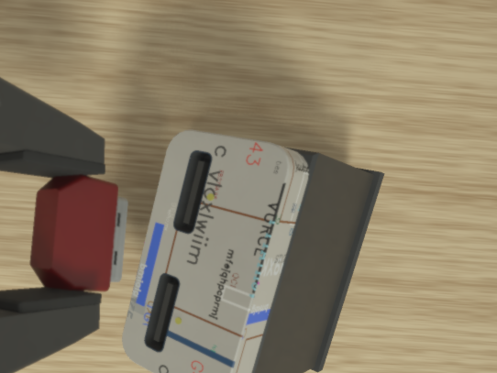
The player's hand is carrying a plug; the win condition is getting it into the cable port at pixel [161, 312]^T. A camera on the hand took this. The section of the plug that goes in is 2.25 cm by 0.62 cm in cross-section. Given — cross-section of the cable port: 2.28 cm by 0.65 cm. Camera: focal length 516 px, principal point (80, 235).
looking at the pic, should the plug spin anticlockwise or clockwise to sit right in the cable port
clockwise
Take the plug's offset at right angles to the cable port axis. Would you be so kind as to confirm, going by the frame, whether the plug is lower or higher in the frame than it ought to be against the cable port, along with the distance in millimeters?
Higher, 21.3 mm
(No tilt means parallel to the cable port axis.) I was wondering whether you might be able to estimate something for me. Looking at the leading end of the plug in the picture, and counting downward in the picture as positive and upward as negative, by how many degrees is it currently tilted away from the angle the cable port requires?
+5°
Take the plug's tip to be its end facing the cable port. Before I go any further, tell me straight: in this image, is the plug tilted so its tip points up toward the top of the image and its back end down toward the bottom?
No
